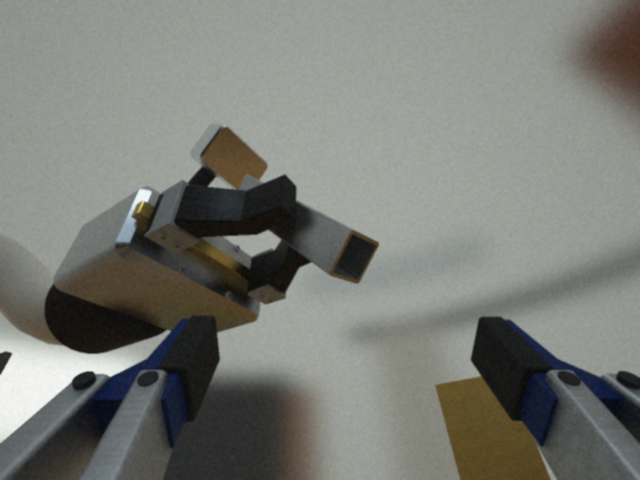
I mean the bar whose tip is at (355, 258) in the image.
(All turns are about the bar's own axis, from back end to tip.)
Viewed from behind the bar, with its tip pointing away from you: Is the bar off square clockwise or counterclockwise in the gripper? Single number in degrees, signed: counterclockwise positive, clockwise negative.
-16

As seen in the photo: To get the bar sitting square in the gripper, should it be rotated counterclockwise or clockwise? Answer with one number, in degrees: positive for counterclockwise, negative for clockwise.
-16
